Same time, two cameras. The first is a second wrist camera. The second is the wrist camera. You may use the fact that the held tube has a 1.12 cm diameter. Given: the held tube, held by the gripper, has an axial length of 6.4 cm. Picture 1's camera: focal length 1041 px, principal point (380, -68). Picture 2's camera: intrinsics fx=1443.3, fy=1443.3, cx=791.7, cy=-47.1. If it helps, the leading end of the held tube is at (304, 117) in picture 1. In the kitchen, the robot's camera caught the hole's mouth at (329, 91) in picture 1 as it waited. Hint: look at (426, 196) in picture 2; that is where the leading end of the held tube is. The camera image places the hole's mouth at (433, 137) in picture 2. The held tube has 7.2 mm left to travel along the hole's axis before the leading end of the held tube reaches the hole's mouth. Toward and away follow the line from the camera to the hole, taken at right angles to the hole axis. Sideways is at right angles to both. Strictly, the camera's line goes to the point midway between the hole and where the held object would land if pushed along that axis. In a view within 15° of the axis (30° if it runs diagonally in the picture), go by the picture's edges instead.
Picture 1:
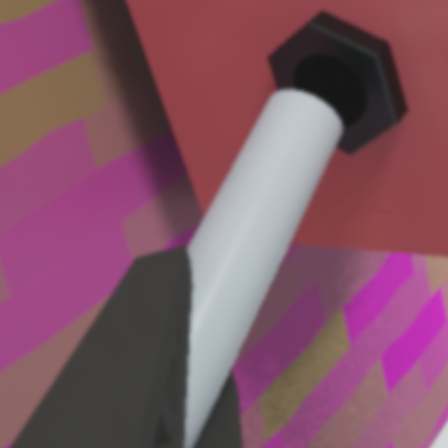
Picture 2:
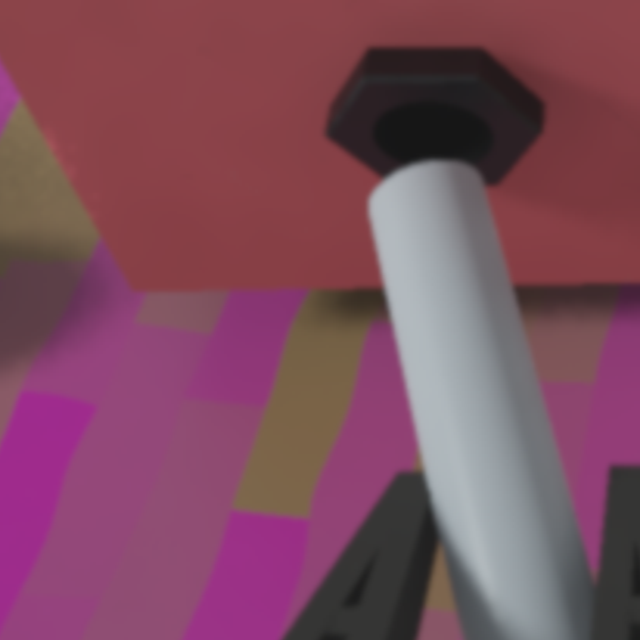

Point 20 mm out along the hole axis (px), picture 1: (255, 167)
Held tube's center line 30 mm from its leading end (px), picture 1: (207, 307)
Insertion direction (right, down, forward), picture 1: [0.44, -0.38, 0.81]
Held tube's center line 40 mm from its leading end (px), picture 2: (523, 585)
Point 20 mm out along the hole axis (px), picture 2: (408, 312)
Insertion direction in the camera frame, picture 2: [-0.05, -0.74, 0.68]
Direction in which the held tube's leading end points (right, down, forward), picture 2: [-0.36, -0.70, 0.62]
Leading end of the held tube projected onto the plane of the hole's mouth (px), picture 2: (435, 137)
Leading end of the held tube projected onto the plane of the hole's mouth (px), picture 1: (329, 92)

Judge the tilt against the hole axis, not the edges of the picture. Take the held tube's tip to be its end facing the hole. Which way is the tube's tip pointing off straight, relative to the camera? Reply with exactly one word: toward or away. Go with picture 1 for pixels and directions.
toward

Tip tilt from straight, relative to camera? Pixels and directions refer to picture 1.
11° toward the camera.

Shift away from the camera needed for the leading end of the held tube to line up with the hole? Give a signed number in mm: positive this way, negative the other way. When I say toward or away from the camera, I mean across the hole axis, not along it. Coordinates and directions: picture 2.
0.0
